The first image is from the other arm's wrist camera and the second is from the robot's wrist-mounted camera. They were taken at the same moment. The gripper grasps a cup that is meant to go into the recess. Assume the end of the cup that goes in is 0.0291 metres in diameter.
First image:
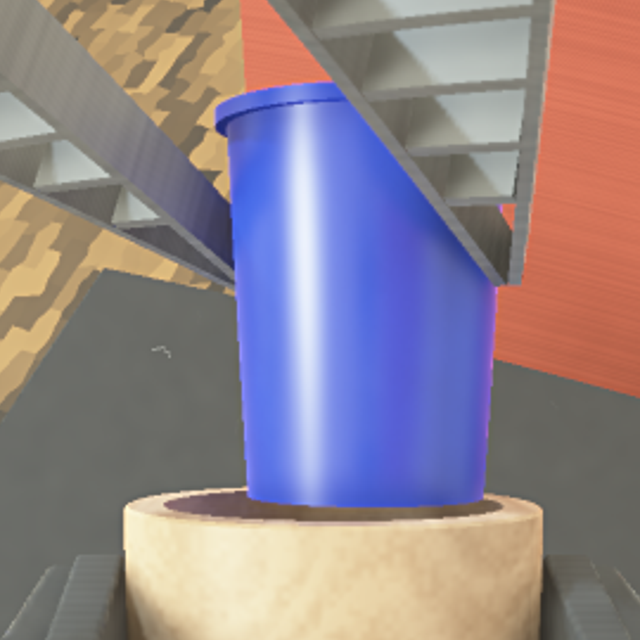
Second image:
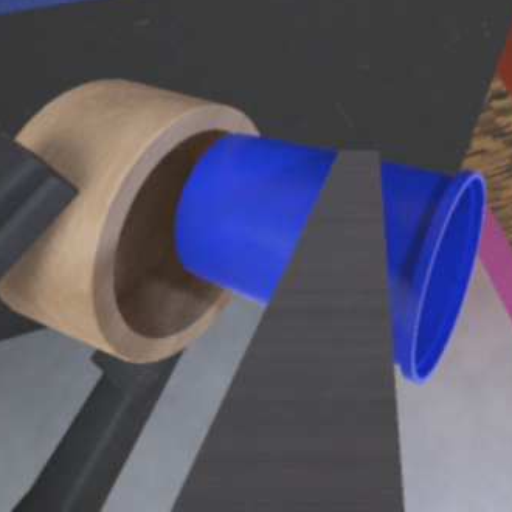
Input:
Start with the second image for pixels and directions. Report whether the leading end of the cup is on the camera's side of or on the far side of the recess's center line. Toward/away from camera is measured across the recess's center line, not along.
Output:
far side
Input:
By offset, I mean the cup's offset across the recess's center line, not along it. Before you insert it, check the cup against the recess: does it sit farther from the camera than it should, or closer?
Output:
Farther
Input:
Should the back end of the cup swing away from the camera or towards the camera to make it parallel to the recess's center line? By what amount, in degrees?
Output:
0 degrees
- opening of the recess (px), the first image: (333, 502)
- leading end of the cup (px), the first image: (365, 495)
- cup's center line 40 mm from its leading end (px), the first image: (366, 173)
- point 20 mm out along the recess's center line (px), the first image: (334, 332)
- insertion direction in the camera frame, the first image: [0.00, 0.98, 0.19]
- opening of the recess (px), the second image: (196, 232)
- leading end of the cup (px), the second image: (225, 203)
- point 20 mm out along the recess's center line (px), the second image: (287, 264)
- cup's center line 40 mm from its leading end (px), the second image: (412, 263)
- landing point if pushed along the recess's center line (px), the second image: (225, 203)
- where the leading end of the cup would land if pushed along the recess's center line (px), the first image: (365, 496)
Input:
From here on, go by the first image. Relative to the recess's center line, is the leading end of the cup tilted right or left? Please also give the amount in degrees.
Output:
0 degrees
